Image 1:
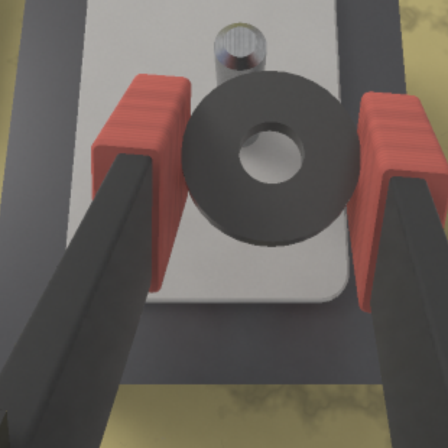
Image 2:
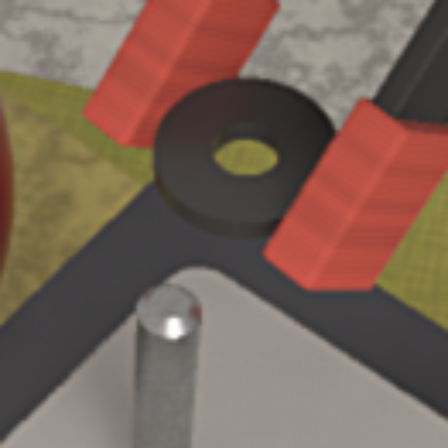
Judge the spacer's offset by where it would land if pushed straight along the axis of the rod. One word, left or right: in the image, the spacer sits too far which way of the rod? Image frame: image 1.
right
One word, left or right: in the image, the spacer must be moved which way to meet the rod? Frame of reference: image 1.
left
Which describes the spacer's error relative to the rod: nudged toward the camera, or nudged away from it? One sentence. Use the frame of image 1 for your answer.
It's nudged toward the camera.
